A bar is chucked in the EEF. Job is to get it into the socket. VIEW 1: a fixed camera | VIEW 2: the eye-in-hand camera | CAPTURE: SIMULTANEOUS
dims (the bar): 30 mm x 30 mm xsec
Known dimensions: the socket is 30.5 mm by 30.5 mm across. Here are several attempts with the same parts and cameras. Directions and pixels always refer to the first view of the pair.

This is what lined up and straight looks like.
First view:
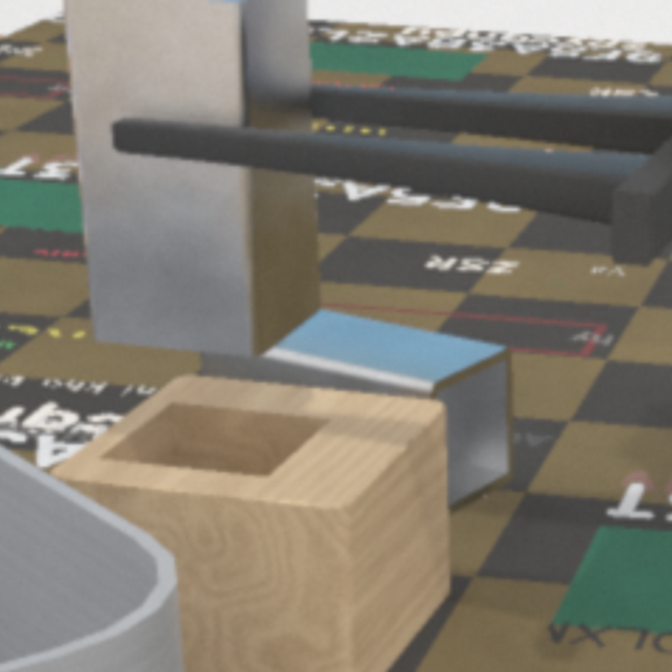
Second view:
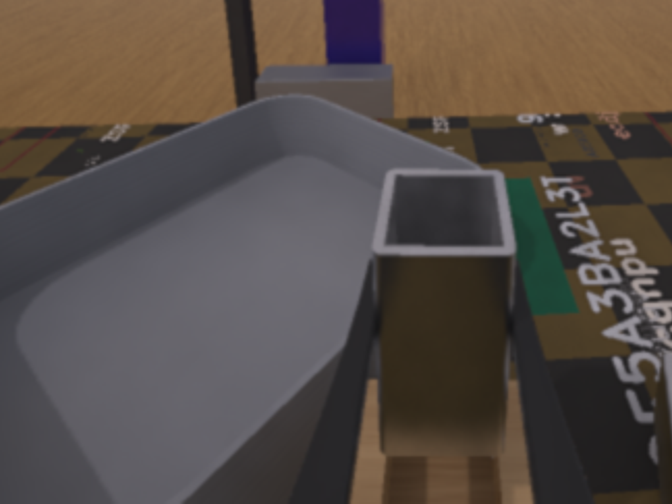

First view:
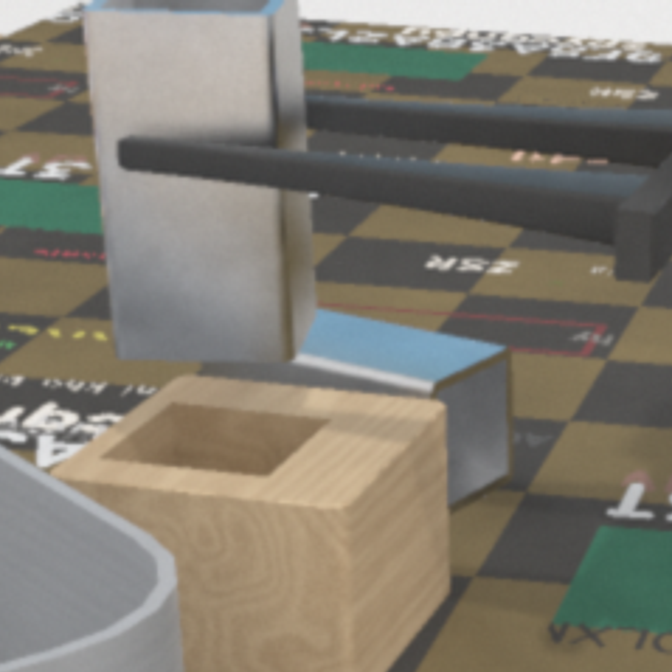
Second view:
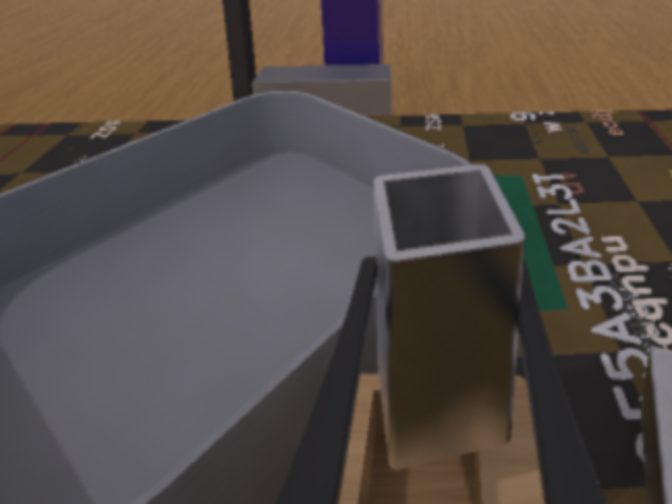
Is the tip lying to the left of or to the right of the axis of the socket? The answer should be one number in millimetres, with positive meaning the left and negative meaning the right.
-1
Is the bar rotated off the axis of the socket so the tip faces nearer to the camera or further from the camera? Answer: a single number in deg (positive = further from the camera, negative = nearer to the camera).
-1
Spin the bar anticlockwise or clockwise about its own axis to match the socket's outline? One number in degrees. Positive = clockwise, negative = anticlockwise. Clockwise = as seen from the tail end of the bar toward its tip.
13
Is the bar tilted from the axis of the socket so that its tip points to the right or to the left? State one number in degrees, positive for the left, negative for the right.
-1
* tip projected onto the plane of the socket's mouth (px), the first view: (225, 429)

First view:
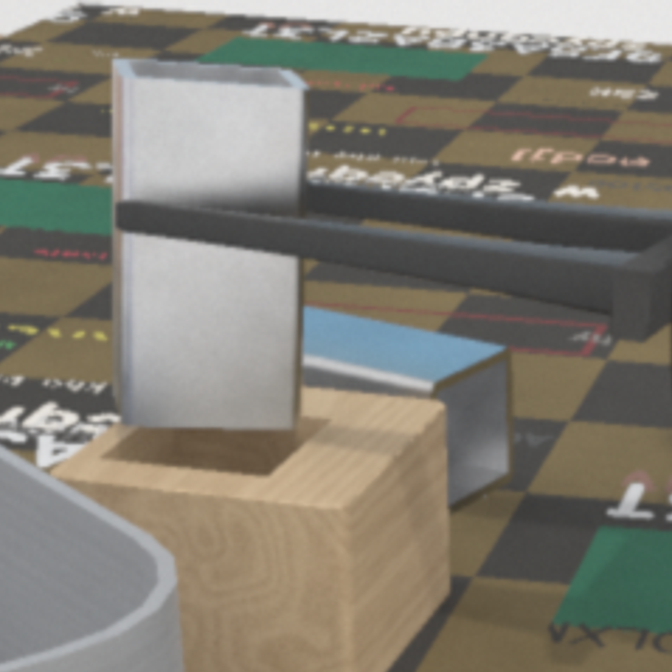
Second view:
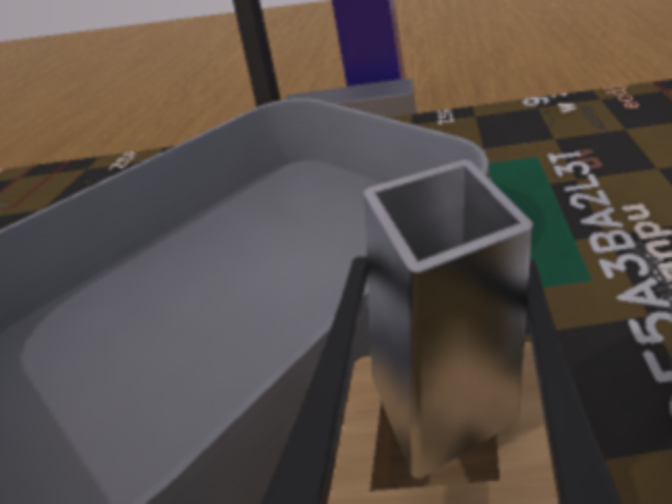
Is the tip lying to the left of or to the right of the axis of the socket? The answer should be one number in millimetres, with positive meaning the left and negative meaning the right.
2
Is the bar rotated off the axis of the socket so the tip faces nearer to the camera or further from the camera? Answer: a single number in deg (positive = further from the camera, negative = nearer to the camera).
-6
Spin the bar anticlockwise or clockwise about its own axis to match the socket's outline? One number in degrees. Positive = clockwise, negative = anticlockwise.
28
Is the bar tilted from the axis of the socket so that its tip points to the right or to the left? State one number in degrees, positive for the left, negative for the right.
4
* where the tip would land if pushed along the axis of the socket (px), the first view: (207, 432)

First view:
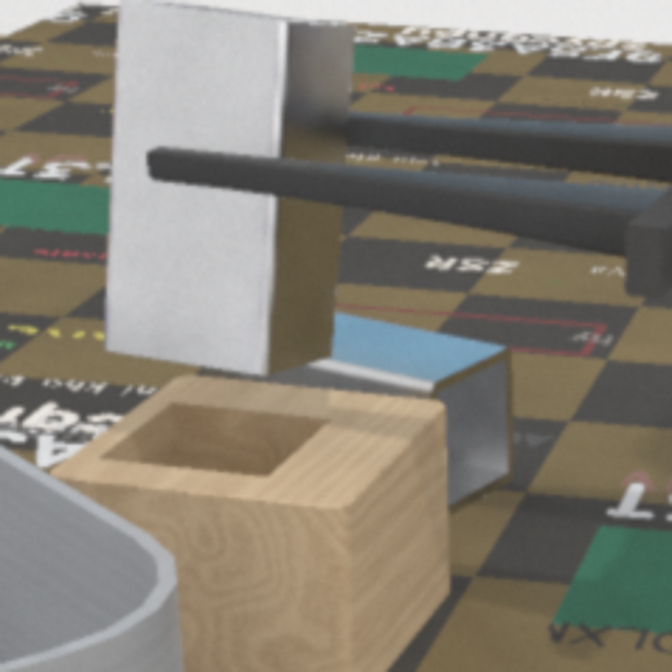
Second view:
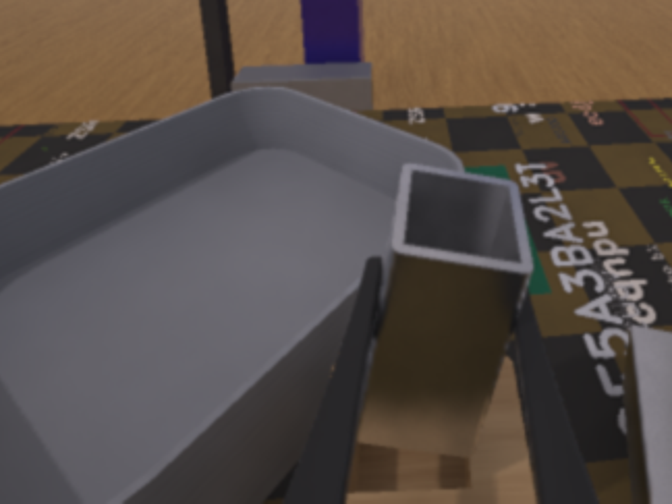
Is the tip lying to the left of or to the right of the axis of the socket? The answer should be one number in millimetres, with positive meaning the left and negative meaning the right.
-1
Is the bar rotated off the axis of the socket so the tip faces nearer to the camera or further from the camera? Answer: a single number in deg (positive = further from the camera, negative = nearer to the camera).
-9
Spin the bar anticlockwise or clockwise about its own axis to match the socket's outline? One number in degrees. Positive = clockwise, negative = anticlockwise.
-2
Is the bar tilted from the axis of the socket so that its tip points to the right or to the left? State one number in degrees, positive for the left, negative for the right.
7
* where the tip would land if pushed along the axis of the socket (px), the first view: (226, 435)

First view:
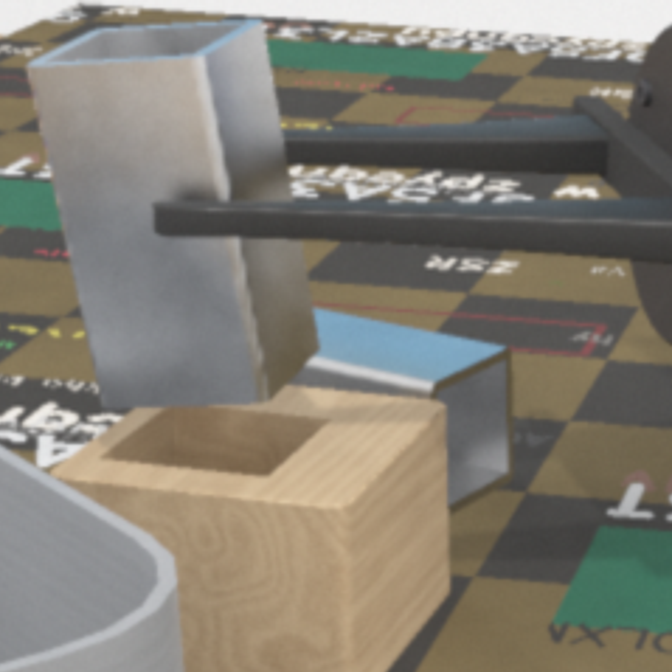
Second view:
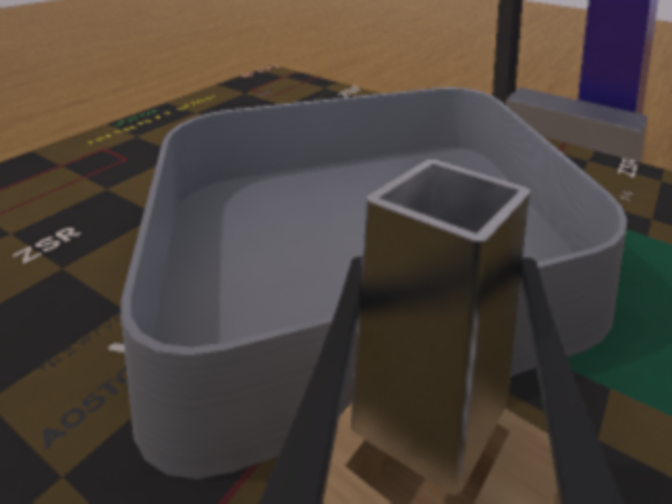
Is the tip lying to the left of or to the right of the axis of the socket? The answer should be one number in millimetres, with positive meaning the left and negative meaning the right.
0
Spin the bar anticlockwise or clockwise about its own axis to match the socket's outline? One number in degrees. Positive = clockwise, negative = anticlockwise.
3
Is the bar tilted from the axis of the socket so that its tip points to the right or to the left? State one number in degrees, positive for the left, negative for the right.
-7
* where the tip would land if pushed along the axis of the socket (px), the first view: (218, 438)
